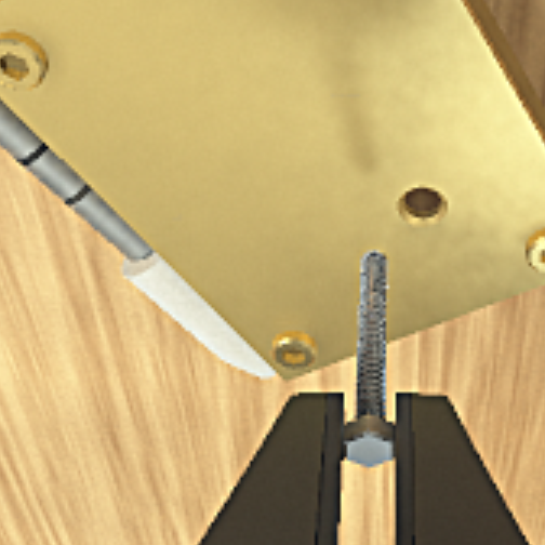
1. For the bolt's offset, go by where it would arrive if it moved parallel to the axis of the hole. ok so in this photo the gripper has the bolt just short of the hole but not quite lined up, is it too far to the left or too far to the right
too far to the left
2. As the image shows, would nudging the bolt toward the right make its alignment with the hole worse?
No
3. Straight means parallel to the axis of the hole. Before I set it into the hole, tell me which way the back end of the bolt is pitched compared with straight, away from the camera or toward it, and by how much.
Toward the camera by 2.7°
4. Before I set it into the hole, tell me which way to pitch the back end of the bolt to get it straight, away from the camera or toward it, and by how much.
Away from the camera by 2.7°
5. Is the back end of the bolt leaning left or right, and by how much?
Right, 2.2°
